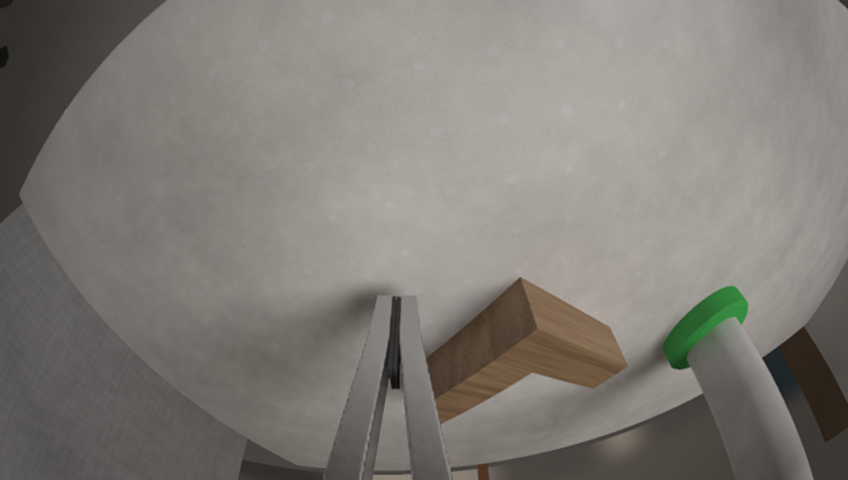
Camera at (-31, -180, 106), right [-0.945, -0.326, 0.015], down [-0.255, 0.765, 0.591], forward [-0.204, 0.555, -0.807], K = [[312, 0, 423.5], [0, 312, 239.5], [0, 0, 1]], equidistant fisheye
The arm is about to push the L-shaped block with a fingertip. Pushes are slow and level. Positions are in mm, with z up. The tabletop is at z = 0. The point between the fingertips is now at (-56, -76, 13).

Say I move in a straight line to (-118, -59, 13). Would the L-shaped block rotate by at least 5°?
No

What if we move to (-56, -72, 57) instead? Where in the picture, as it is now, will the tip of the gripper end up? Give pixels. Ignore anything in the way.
(390, 402)
